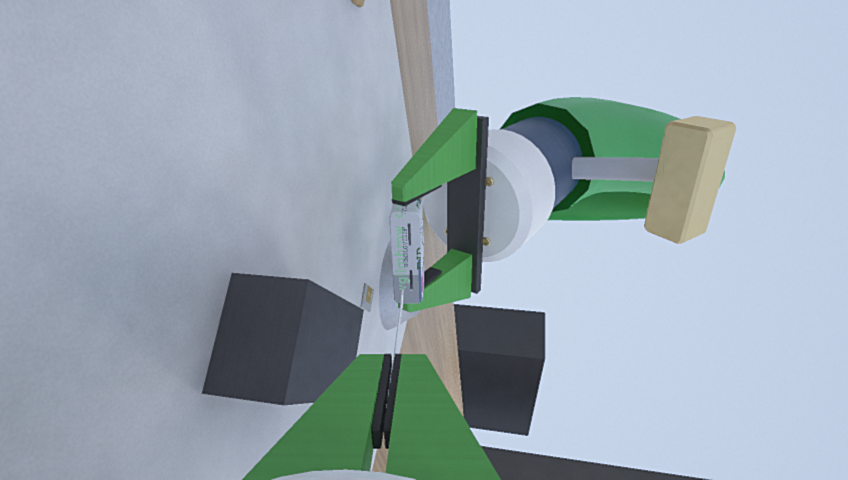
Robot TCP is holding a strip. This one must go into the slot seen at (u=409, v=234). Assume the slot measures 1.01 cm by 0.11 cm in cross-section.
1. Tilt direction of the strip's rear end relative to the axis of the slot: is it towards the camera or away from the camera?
away
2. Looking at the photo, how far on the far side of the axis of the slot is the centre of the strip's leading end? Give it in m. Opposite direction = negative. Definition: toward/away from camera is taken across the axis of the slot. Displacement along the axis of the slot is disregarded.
0.0125
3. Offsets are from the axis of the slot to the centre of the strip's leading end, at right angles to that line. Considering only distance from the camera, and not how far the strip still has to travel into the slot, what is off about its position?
It is too far from the camera
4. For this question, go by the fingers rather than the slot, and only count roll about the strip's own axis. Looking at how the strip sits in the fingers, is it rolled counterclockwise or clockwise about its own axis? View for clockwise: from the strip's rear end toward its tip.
clockwise
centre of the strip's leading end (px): (402, 293)
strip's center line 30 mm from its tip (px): (395, 348)
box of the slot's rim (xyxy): [407, 223, 411, 245]
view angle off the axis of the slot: 26 deg
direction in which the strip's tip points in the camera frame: [0.03, -0.49, 0.87]
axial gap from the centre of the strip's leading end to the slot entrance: 0.0249 m
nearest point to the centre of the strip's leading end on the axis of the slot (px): (404, 264)
